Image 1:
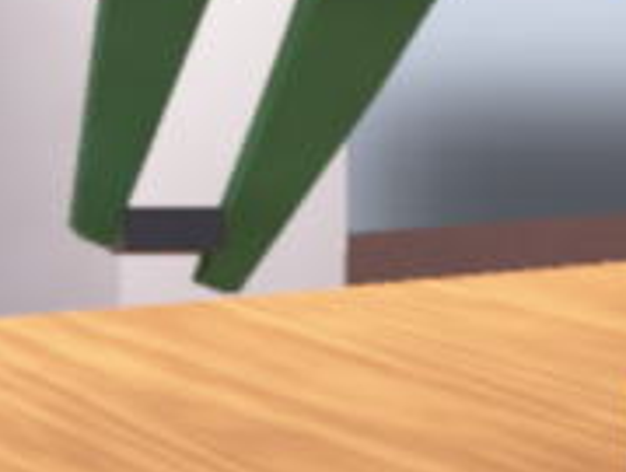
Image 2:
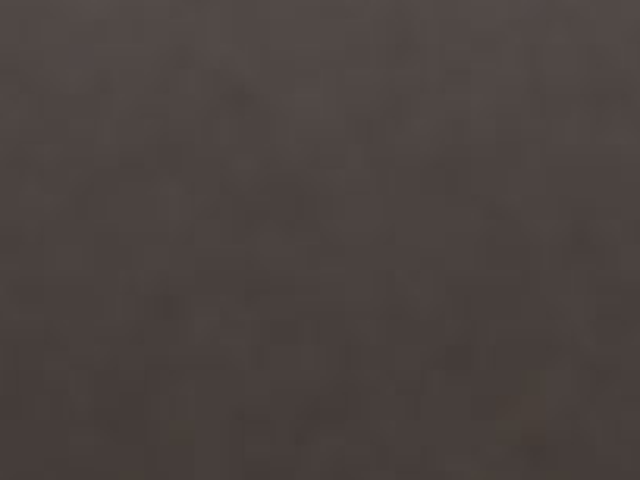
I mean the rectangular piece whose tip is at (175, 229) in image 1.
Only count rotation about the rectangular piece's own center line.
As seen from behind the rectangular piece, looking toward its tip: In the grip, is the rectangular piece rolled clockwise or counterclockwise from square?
Clockwise

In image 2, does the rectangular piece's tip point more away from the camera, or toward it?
Away

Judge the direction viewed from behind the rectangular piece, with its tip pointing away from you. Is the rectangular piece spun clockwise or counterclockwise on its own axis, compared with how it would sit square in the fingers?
Clockwise

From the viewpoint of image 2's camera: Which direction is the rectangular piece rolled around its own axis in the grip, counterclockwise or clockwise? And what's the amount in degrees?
Clockwise, 22 degrees
